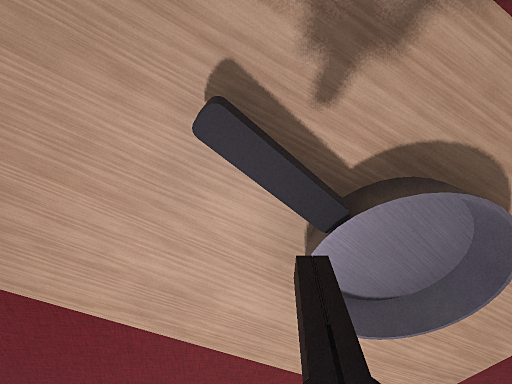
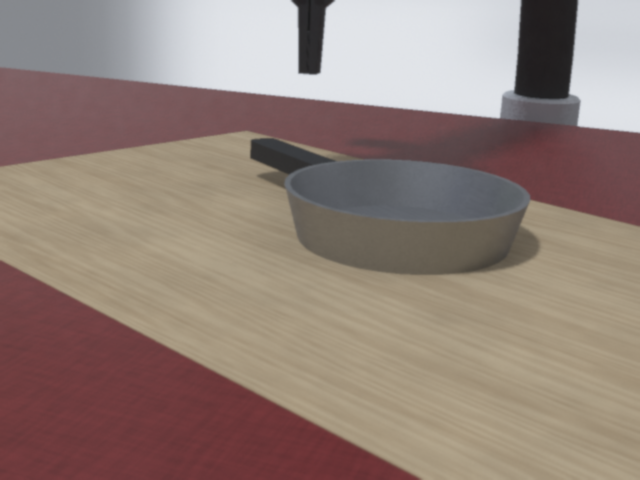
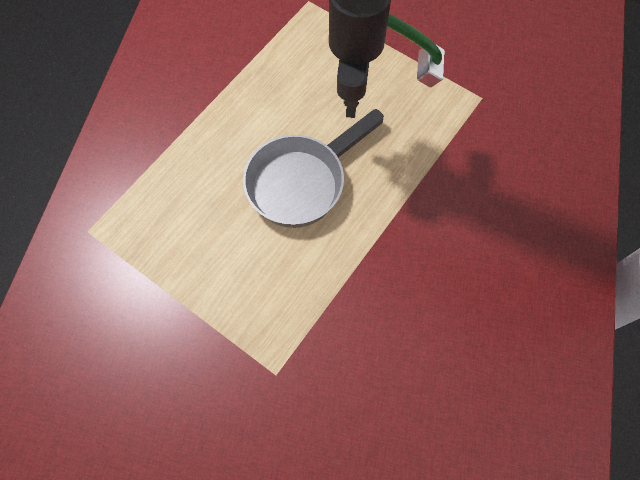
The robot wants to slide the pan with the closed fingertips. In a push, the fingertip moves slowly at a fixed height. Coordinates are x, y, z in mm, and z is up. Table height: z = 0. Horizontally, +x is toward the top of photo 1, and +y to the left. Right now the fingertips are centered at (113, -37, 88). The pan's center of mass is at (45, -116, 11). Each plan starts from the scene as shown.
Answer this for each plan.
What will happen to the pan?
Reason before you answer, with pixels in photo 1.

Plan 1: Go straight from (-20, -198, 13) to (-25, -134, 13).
Center of mass: (386, 252)
Path: (462, 306) to (388, 311)
Looking along the push, its line passes 71 mm left of the center of mass.
Pushing on the left turns it clockwise.
Answer: It slides, and turns clockwise by about 20° (seen from above).

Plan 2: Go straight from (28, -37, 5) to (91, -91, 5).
Center of mass: (386, 252)
Path: (282, 262) to (365, 198)
Looking along the push, its line passes 49 mm left of the center of mass.
Pushing on the left turns it clockwise.
Answer: It slides, and turns clockwise by about 35° (seen from above).

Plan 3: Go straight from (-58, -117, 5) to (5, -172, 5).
Center of mass: (386, 252)
Path: (359, 323) to (438, 280)
Looking along the push, its line passes 68 mm right of the center of mass.
Pushing on the right turns it counterclockwise.
Answer: It slides, and turns counterclockwise by about 30° (seen from above).

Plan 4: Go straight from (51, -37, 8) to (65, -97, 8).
Center of mass: (386, 252)
Path: (284, 243) to (366, 229)
Looking along the push, its line passes 24 mm left of the center of mass.
Pushing on the left turns it clockwise.
Answer: It slides, and turns clockwise by about 15° (seen from above).

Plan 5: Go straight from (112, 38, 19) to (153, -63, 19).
Center of mass: (386, 252)
Path: (168, 182) to (345, 117)
Looking along the push, its line passes 120 mm left of the center of mass.
Pushing on the left turns it clockwise.
Answer: It slides, and turns clockwise by about 25° (seen from above).
